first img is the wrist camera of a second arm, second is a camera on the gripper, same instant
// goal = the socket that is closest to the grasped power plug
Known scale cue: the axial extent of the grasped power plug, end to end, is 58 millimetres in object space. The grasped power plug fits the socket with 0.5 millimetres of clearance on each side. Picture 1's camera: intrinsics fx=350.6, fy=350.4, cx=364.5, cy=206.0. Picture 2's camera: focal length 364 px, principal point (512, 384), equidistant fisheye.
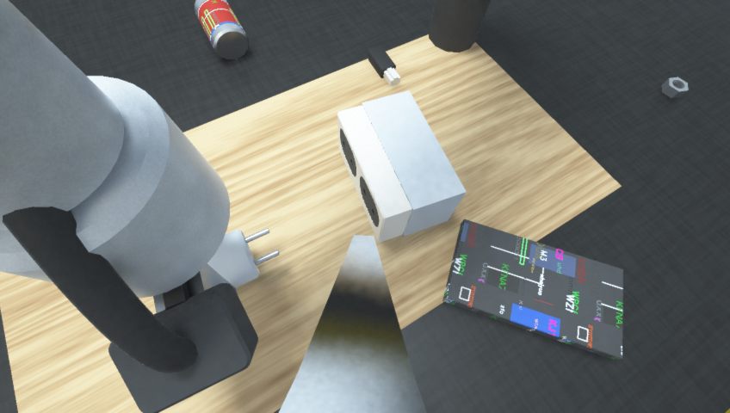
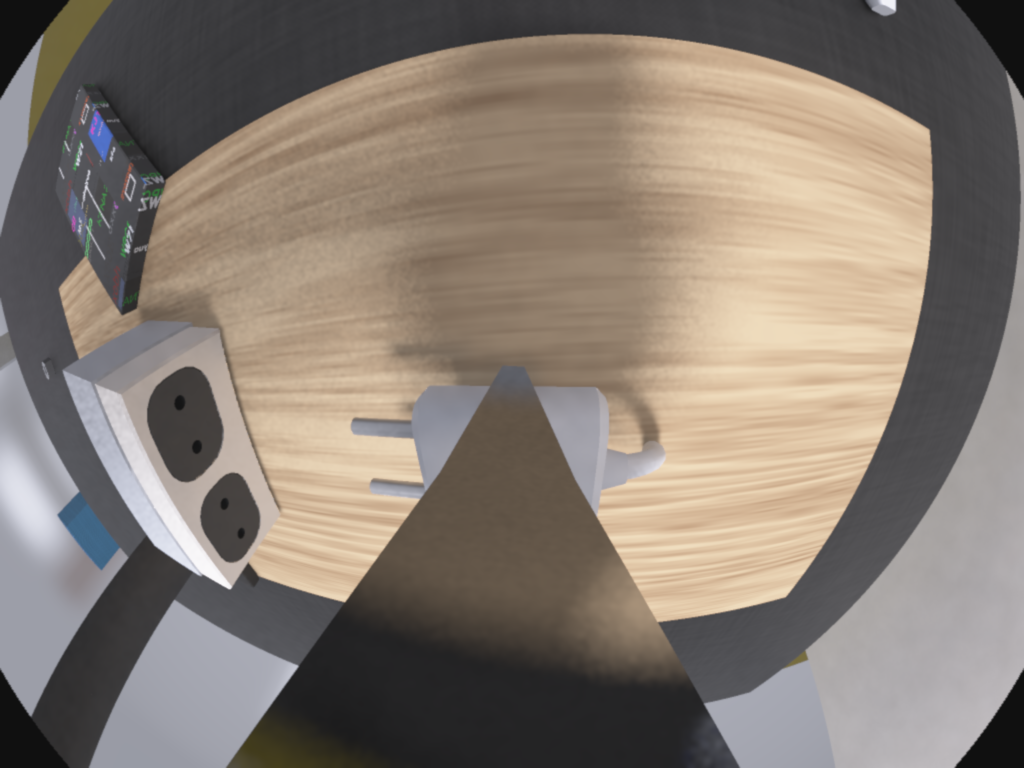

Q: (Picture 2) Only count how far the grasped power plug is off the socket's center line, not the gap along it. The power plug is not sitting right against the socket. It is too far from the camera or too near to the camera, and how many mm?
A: Too near to the camera, by 4.5 mm.
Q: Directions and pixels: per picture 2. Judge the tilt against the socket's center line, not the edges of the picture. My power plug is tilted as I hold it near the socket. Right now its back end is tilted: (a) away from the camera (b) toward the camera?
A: b
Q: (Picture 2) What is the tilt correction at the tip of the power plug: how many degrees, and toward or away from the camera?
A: 5° toward the camera
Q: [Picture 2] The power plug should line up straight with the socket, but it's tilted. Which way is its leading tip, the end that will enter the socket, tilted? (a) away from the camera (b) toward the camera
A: a
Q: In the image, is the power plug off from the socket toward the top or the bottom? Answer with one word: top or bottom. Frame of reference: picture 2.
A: top
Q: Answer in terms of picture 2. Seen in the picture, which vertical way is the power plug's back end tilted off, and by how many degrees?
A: Up, 5°
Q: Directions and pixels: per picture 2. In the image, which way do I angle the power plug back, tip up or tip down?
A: Tip up
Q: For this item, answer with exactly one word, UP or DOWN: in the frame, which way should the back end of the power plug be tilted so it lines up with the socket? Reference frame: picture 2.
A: DOWN
